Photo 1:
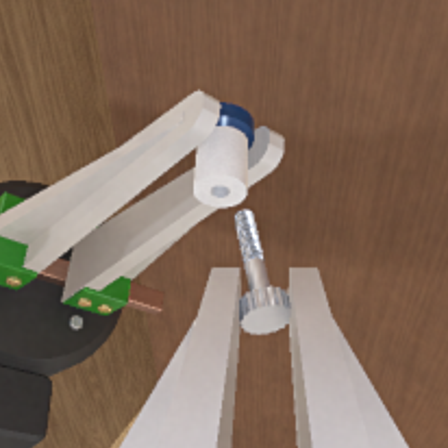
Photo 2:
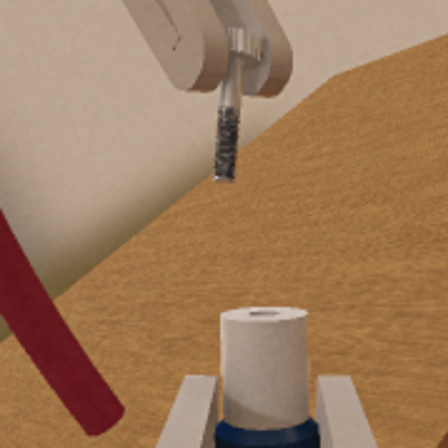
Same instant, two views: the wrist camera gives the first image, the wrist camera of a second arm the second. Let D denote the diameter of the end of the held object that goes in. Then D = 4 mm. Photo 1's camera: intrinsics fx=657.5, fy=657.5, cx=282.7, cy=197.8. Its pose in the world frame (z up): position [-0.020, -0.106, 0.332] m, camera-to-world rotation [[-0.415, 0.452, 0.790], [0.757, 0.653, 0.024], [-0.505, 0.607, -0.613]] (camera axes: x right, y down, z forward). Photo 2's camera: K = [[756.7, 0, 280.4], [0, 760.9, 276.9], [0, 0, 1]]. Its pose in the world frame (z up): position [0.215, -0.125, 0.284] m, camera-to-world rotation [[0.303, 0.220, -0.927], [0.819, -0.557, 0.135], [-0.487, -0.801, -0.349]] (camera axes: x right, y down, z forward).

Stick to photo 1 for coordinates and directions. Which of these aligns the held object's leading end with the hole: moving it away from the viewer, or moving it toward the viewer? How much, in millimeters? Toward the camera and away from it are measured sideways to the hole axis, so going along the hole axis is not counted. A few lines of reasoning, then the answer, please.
Photo 1: tip at (243, 215), hole at (220, 191)
Photo 2: tip at (224, 181), hole at (263, 313)
Let g be the gap along the axis, d the offset away from photo 1's camera, and s the offset to the right in photo 1
s ≈ 5.4 mm
In photo 1 it looks 4.7 mm out along the axis: 0.79 g + 0.61 d - 0.01 s = 4.7
In photo 2 it looks 22.3 mm out along the axis: 0.99 g - 0.13 d + 0.09 s = 22.3
Solving: g = 19.7 mm, d = -17.7 mm
=> away, 17.7 mm

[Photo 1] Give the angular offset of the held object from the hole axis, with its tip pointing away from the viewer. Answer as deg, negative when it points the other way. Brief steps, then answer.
If it were straight, the held object would be seen about 55° from end-on
It's seen about 50° from end-on
Its tail end leans 55 - 50 = 5° toward the viewer, so its tip points away from the viewer
=> 5
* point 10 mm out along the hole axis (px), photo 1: (218, 225)
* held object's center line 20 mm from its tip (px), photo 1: (262, 297)
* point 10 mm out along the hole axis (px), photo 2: (261, 246)
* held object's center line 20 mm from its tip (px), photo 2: (232, 65)
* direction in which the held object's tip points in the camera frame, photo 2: [-0.07, 0.99, -0.08]
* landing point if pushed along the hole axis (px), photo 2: (227, 297)
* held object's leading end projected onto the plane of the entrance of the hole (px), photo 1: (245, 143)

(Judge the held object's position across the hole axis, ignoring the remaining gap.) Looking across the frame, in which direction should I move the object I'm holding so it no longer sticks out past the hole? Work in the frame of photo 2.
To the right.

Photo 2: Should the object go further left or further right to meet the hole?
right
